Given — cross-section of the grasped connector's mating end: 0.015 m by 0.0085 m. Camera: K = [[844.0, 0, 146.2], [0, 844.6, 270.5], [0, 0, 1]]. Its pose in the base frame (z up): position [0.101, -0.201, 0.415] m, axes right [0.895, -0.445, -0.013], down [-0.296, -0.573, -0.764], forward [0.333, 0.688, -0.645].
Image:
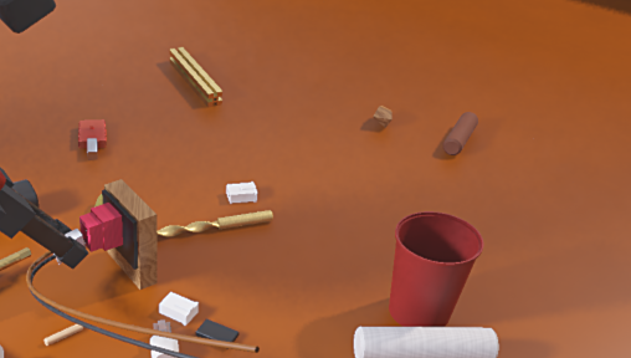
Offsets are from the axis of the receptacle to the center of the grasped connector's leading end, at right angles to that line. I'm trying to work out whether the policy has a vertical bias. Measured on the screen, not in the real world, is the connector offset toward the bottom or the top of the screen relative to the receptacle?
Bottom
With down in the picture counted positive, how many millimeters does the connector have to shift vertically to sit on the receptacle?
-2.1 mm
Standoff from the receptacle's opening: 1.6 mm
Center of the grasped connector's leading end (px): (82, 238)
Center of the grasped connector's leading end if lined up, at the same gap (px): (83, 235)
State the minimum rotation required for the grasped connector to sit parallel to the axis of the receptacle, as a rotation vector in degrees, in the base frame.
[-1, 12, 1]
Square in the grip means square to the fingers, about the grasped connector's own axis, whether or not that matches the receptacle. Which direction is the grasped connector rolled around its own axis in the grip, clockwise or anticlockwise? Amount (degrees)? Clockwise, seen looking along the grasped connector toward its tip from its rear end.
Can't tell exactly from this view: somewhere between 18° clockwise and 11° anticlockwise. A closer look or another angle would help.
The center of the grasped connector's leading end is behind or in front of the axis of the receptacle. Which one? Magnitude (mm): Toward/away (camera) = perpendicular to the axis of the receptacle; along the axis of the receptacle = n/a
Unclear from this view: probably between 1.0 mm in front and 11.0 mm behind. I'd look again from closer, or from another side.
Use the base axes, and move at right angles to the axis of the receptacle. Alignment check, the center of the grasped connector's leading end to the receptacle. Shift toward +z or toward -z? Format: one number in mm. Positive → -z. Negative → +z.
-4.9
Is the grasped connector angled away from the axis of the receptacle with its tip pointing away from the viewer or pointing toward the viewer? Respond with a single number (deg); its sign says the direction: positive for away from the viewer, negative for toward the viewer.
-8
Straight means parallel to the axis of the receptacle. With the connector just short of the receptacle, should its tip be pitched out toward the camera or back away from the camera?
Back away from the camera
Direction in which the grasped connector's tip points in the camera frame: [0.85, -0.47, 0.23]
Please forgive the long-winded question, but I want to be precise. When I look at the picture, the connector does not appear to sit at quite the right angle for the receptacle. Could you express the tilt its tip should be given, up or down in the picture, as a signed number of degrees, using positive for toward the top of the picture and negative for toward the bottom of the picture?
-8°
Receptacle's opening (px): (85, 234)
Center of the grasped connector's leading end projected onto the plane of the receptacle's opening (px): (83, 237)
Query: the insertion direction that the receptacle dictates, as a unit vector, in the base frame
[1.00, 0.06, 0.00]
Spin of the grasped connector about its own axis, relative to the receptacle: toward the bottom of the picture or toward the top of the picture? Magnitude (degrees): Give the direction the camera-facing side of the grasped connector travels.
Unclear from this view: probably between 21° up and 7° down. I'd look again from closer, or from another side.
